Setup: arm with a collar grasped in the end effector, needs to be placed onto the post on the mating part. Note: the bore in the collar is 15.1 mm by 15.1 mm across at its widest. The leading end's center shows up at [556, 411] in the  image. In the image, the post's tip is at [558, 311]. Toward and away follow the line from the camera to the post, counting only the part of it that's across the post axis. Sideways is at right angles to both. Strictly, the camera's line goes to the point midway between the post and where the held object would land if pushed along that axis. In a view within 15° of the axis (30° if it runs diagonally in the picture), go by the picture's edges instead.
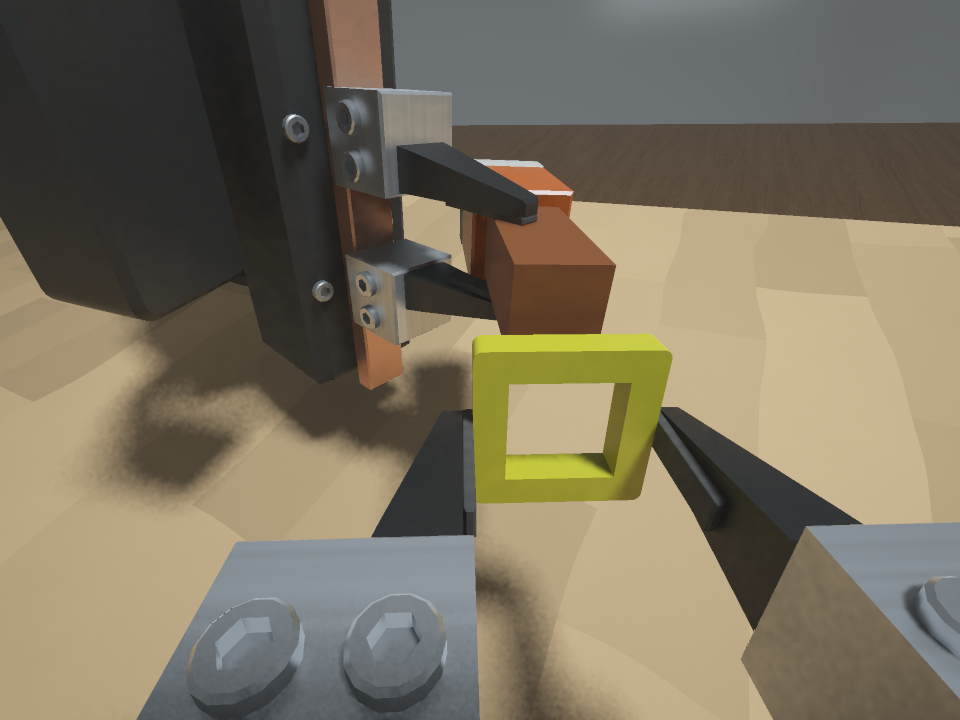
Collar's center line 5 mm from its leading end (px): [564, 432]
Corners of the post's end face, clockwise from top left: [514, 264], [616, 265], [596, 352], [506, 354]
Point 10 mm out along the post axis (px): [579, 350]
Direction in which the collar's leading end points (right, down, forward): [-0.04, -0.45, 0.89]

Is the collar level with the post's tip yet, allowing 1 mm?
No
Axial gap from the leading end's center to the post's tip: 6 mm
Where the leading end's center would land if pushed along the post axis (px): [547, 385]

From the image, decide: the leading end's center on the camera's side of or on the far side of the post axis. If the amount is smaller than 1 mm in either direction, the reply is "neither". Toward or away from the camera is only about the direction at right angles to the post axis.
Far side

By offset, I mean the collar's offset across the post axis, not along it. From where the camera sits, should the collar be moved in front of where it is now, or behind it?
in front

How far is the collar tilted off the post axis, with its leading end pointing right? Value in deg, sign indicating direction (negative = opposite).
0

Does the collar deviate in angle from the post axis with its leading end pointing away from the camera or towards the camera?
Away

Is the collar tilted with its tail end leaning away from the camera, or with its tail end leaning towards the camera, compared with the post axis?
Towards

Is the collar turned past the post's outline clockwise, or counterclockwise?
counterclockwise

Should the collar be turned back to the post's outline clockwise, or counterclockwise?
clockwise
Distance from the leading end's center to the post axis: 13 mm
